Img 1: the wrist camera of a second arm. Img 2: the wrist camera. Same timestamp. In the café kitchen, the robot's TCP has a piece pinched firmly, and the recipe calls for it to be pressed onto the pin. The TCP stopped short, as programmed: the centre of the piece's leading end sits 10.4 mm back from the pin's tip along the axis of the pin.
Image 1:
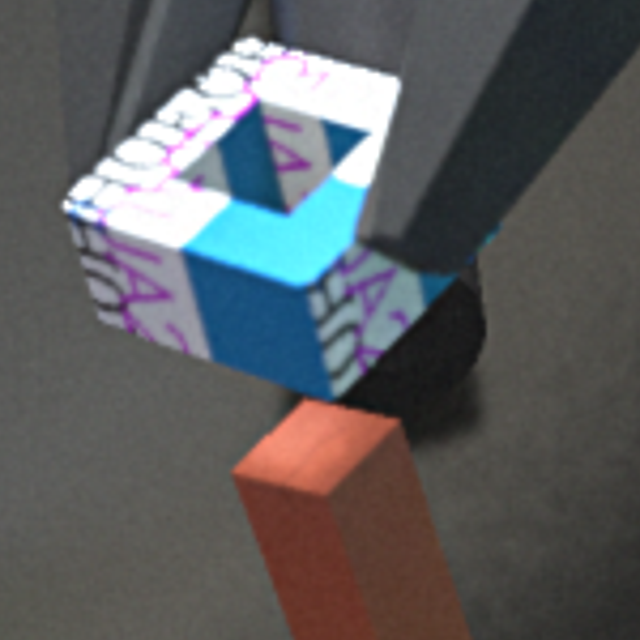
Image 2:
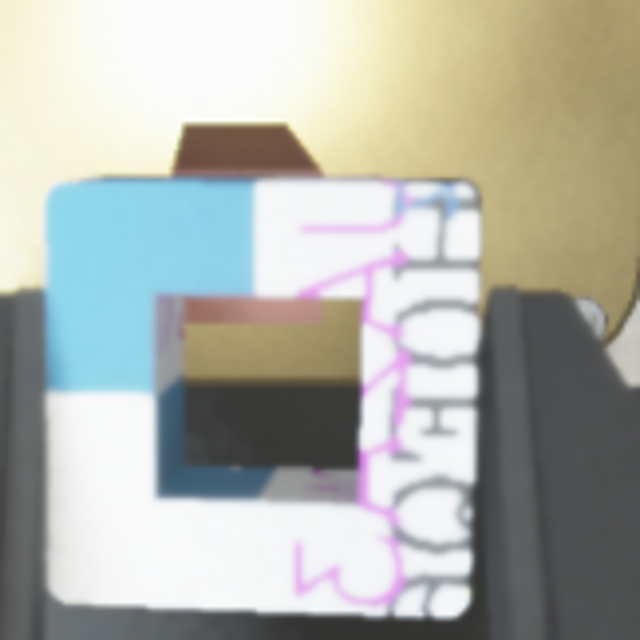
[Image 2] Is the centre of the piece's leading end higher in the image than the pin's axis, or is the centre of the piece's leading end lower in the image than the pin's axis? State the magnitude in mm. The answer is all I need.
5.4 mm lower

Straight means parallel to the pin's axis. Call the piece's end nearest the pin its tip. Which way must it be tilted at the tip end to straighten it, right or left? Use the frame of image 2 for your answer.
left

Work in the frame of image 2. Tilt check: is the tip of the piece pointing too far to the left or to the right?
right

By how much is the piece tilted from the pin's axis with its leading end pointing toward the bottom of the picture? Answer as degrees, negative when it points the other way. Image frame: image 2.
2

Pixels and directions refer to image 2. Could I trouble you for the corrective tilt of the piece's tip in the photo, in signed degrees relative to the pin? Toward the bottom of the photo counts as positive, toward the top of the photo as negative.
-2°
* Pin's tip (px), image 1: (315, 446)
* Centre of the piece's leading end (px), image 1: (302, 274)
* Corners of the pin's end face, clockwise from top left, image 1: (230, 472), (305, 399), (400, 420), (326, 495)
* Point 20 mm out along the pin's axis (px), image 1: (228, 199)
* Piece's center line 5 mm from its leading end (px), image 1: (288, 215)
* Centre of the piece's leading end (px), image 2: (279, 373)
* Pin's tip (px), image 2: (246, 247)
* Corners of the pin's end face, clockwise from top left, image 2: (169, 170), (323, 170), (321, 323), (170, 323)
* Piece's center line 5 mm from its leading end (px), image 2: (268, 386)
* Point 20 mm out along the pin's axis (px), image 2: (254, 294)
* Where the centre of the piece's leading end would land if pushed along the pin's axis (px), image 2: (273, 342)
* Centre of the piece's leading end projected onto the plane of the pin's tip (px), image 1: (344, 396)

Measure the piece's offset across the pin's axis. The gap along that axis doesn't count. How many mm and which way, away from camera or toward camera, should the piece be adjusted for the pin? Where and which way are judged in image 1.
4.8 mm toward the camera.

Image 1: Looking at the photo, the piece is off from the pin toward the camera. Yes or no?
No

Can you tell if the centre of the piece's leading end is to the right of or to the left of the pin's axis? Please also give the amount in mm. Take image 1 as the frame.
3.0 mm right

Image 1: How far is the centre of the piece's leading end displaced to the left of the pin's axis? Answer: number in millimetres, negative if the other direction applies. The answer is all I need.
-3.0

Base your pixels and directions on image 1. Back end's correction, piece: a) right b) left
b

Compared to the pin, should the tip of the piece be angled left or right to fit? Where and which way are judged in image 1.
Right.
